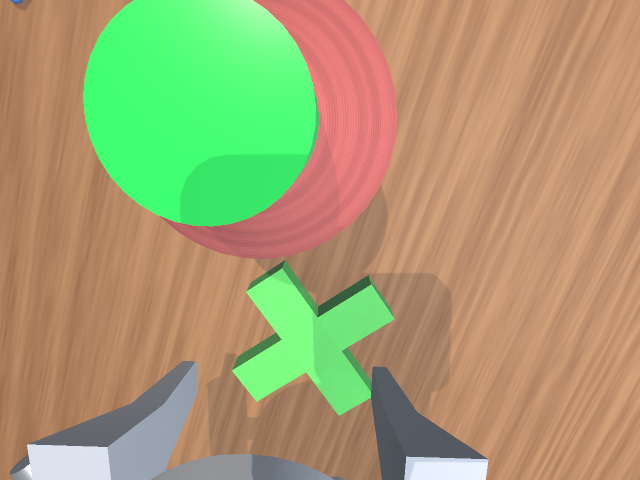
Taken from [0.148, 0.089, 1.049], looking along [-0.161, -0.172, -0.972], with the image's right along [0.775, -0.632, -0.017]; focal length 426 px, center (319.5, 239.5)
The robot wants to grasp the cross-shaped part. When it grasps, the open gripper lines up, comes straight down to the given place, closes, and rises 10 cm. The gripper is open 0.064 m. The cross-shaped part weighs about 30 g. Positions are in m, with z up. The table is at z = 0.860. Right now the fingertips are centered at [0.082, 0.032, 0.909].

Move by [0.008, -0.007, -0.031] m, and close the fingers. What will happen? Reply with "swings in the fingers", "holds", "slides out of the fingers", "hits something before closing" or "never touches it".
never touches it

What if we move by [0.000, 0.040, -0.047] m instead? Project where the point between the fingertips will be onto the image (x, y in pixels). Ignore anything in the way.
[239, 260]
